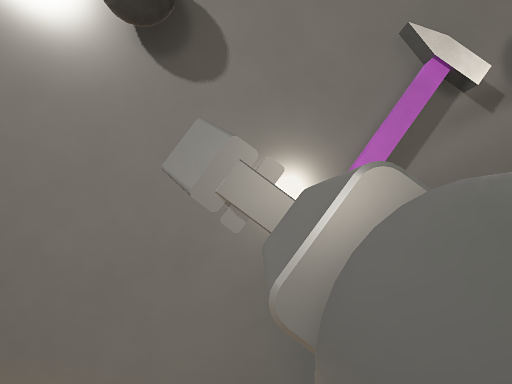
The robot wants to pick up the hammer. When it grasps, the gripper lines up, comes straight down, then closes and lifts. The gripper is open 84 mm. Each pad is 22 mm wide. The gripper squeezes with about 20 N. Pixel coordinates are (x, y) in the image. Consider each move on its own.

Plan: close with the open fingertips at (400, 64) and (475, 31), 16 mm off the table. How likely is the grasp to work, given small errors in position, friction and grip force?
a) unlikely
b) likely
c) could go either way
b

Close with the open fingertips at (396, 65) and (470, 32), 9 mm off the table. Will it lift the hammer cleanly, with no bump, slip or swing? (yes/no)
yes

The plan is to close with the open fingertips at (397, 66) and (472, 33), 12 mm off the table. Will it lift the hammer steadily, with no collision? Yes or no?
Yes

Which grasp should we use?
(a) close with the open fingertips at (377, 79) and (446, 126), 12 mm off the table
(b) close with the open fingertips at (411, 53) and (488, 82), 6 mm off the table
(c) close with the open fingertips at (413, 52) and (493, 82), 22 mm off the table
(a)

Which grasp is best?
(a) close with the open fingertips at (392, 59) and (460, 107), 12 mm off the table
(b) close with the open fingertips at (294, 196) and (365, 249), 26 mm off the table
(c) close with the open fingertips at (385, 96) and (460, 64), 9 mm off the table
(a)

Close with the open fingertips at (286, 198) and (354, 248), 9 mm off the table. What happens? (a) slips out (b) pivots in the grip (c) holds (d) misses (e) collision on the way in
b

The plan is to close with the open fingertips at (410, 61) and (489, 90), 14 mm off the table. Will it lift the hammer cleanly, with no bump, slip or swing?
Yes.
